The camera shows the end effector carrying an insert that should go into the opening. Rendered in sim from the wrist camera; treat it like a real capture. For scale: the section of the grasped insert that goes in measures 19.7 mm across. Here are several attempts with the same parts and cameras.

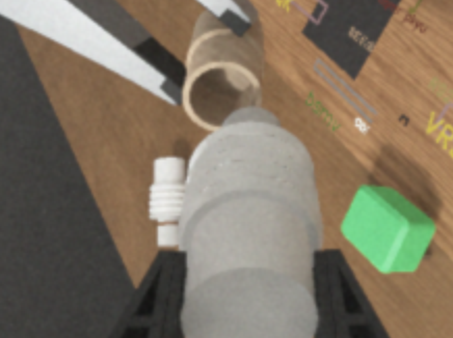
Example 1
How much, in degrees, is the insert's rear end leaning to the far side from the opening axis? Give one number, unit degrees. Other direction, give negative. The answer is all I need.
0

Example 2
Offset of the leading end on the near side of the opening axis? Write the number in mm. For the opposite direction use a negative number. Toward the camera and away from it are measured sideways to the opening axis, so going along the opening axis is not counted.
-5
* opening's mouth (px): [222, 97]
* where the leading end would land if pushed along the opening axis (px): [251, 113]

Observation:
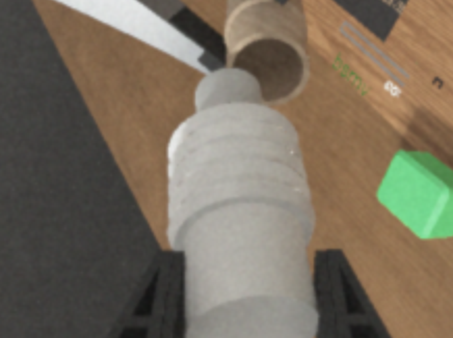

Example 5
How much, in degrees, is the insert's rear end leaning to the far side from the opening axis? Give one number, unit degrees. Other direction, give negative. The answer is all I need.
11

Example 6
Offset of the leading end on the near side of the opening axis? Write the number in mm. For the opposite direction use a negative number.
-3
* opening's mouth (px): [267, 70]
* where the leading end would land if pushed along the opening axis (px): [229, 78]

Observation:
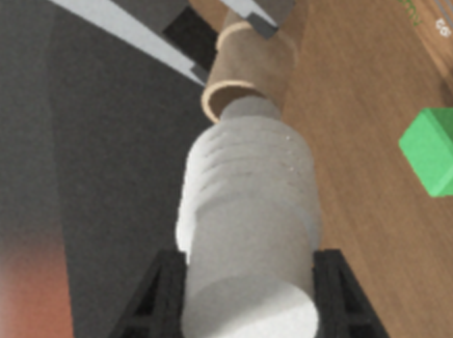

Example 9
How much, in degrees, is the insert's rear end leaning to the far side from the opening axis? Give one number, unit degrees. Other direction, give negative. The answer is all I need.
-20

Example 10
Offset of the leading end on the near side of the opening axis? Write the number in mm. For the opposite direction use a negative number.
2
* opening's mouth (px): [241, 108]
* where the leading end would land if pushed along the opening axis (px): [255, 108]

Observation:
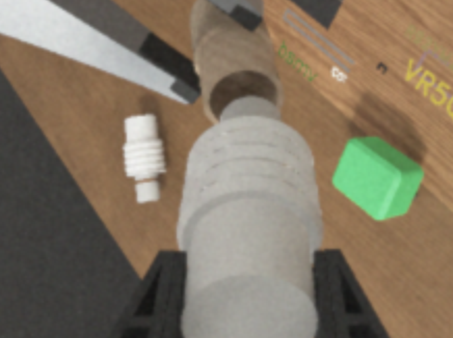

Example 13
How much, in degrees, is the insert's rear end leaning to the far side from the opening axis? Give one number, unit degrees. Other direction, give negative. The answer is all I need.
-5

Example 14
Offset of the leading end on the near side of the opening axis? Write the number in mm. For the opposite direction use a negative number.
-3
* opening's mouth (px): [243, 99]
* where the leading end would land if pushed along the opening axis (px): [247, 106]

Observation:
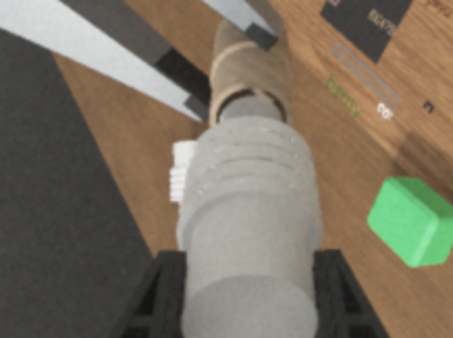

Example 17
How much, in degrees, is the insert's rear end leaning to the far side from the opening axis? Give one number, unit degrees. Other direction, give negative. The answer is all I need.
0

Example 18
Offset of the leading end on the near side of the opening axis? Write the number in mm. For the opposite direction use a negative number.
0
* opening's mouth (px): [251, 119]
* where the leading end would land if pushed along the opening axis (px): [251, 119]

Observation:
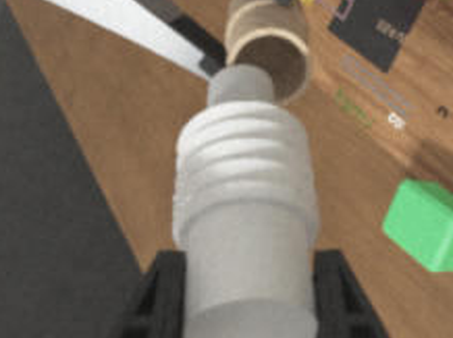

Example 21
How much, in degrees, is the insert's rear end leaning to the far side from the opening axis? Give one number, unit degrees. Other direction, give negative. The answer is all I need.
18

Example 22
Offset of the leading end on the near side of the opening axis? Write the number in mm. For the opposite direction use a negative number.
-5
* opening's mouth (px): [269, 69]
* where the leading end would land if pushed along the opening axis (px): [241, 83]
